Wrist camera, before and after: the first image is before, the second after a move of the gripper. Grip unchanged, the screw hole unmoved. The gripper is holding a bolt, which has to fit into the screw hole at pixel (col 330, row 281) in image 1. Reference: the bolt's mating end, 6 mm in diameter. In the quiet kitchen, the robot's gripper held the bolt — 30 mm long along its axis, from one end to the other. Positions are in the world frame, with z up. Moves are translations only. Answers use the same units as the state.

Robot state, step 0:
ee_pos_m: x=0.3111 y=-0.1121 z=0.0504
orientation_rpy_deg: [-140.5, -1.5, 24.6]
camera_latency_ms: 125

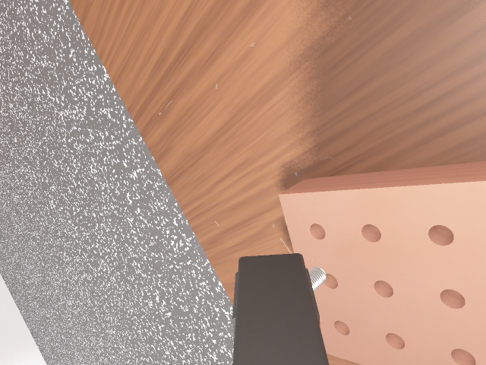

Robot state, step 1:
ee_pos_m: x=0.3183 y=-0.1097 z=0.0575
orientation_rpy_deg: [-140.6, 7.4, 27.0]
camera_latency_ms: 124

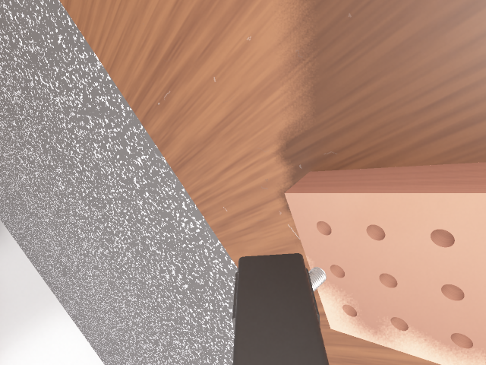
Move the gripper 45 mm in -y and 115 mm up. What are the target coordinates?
x=0.3183 y=-0.1547 z=0.1725

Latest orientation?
[-140.6, 7.4, 27.0]
